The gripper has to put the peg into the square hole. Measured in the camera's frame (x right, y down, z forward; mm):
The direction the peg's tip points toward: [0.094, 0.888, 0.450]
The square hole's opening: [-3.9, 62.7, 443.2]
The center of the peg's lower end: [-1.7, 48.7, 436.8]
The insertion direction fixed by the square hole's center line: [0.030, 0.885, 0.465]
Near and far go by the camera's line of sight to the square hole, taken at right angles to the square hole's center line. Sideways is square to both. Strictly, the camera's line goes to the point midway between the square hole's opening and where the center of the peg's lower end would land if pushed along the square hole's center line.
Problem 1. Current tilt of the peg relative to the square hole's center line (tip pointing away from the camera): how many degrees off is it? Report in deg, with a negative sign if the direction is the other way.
-1

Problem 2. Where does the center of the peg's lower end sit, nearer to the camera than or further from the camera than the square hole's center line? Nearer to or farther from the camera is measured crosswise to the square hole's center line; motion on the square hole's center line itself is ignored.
Further

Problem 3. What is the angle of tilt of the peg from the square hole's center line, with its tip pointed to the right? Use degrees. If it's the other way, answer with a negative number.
4

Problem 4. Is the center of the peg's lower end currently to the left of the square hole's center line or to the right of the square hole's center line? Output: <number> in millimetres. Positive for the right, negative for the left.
3
